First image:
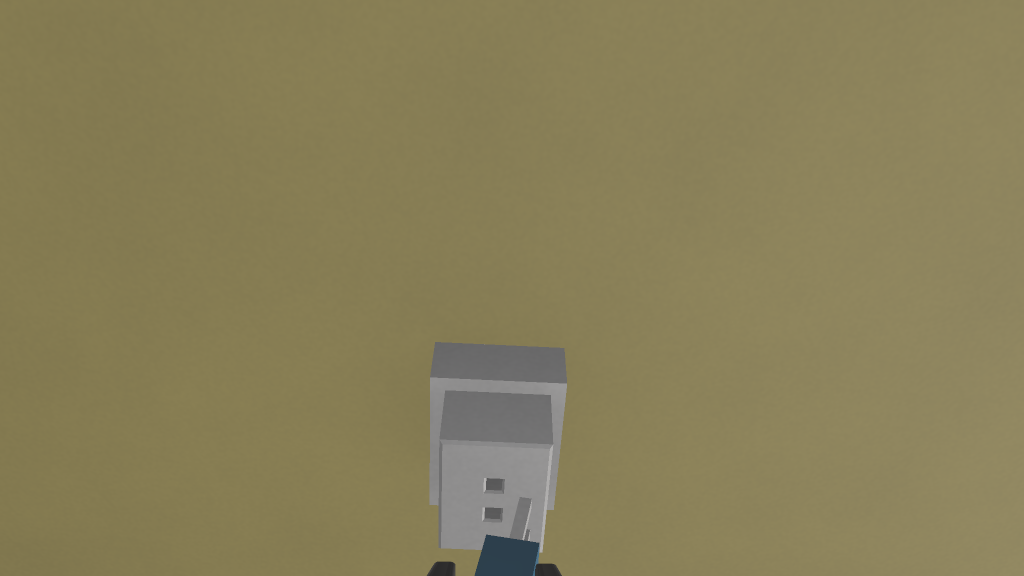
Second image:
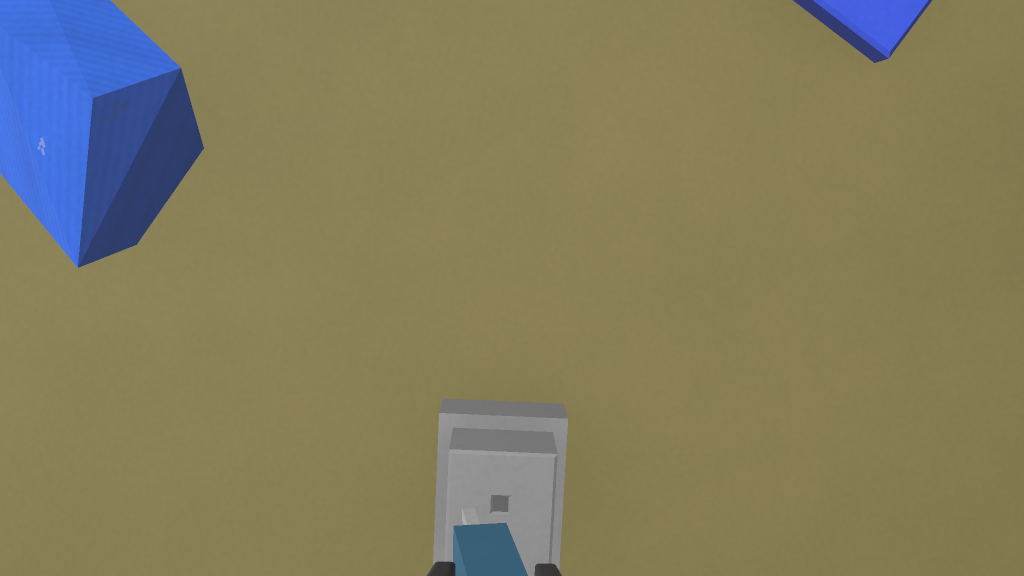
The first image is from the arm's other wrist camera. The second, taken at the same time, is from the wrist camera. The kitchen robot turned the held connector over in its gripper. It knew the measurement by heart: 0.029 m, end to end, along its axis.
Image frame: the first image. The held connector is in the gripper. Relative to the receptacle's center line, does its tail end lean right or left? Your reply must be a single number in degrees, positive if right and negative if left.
-10
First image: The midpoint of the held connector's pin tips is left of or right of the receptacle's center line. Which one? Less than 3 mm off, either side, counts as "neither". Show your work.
Leading end at (524, 518), receptacle at (493, 500)
Gap along the axis ≈ 2.9 mm
Pushed straight in, it lands at (524, 501)
Its miss has a component of 31.5 px right
Scale that way ≈ 7.85 px/mm
Offset = 31.5 / 7.85 = 4.0 mm
Answer: right
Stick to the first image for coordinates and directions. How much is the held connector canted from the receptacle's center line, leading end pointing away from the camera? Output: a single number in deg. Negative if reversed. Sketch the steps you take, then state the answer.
If it were straight, the held connector would be seen about 46° from end-on
It's seen about 44° from end-on
Its tail end leans 46 - 44 = 2° towards the camera, so its leading end points away from the camera
Answer: 2
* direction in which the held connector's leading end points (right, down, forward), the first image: [0.18, -0.46, 0.87]
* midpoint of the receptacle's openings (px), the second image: (499, 524)
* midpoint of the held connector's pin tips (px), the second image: (467, 532)
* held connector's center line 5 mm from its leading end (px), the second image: (473, 551)
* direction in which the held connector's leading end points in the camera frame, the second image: [-0.19, -0.18, 0.97]
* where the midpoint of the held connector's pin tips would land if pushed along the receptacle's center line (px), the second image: (468, 523)
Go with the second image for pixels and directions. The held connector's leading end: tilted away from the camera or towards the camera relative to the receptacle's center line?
towards
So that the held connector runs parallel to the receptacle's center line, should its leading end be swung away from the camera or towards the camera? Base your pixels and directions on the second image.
away
